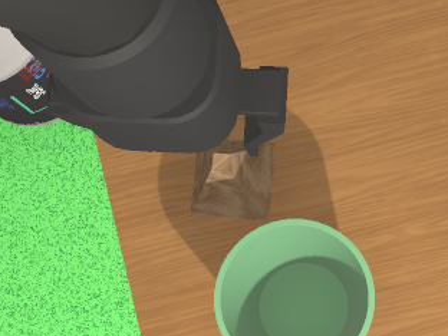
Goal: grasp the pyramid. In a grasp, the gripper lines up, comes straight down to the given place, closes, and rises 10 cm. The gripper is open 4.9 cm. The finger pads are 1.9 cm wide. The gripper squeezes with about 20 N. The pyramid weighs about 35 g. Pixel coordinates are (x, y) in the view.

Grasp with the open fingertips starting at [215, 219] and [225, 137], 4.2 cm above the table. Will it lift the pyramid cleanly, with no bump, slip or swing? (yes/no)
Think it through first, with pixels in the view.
Way in: clear.
The fingers overlap it by 1.9 cm from their tips.
Width at the pads: 2.1 cm
Once gripped, the pads press on it about 20° from head-on.
Weight: about 35 g
Center of mass: [229, 173], 0.2 cm horizontally from the middle of where it's gripped
The pads can hold that.
Answer: yes
